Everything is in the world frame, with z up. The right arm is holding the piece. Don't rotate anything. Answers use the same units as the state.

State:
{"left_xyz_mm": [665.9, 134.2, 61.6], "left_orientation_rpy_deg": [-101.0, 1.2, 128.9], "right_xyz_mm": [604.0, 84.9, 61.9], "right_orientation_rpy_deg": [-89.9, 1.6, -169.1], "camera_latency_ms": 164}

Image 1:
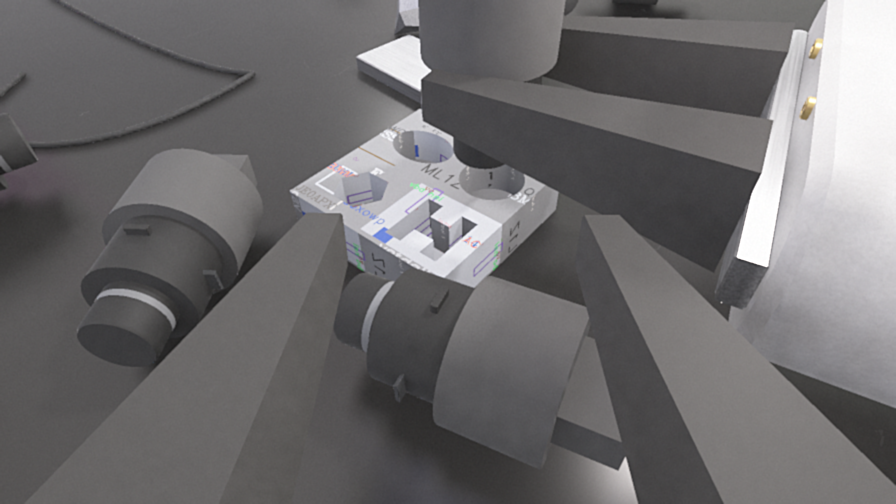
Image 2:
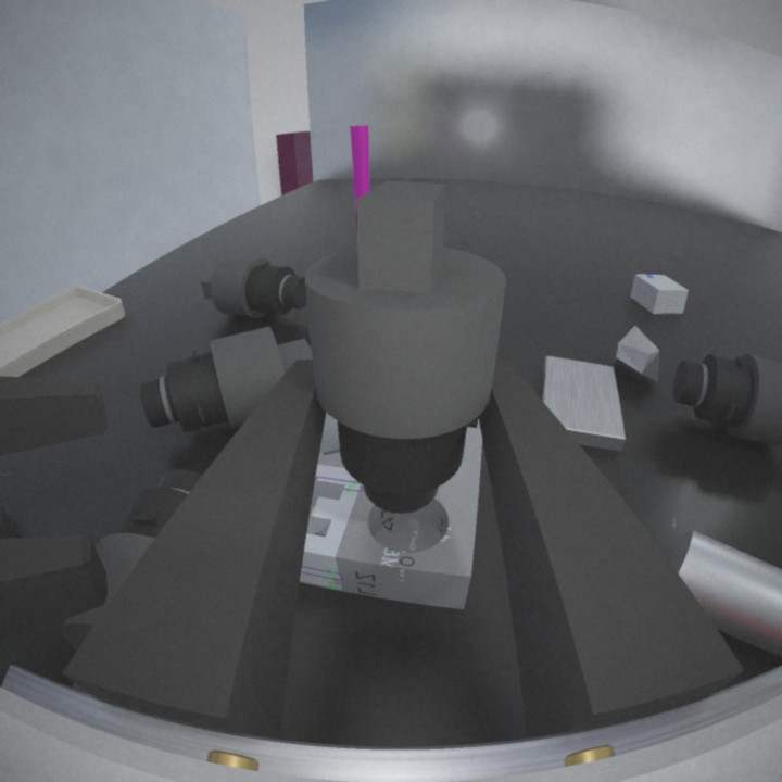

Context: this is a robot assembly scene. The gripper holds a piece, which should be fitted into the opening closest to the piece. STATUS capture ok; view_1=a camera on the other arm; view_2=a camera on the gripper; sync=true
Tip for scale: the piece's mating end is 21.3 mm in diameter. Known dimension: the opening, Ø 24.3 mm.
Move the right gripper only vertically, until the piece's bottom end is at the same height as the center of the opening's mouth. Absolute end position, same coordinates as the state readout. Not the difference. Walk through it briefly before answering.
Now at [604.0, 84.9, 61.9]
Move by [0.0, 0.0, -12.1]
x: 604.0 + 0.0 = 604.0
y: 84.9 + 0.0 = 84.9
z: 61.9 - 12.1 = 49.8
So: [604.0, 84.9, 49.8]

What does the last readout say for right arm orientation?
[-89.9, 1.6, -169.1]
